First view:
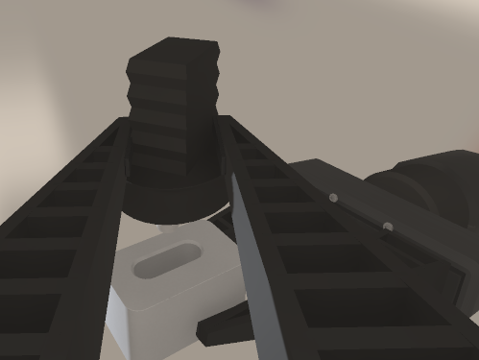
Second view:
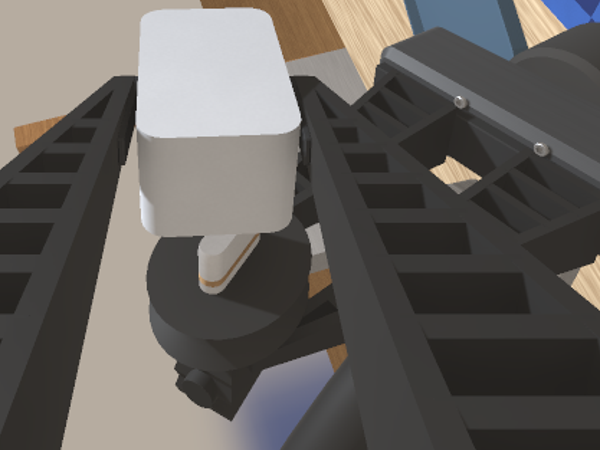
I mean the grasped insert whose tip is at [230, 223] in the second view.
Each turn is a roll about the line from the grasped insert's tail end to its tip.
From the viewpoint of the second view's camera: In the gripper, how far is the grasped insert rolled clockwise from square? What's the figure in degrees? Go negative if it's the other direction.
-23.2
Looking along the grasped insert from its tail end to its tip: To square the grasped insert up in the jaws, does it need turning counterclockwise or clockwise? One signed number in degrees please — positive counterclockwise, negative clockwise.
23.2
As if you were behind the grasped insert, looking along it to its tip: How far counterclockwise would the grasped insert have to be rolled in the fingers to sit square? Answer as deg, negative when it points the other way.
23.2
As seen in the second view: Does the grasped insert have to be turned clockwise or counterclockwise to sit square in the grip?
clockwise
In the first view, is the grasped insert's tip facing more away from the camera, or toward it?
away
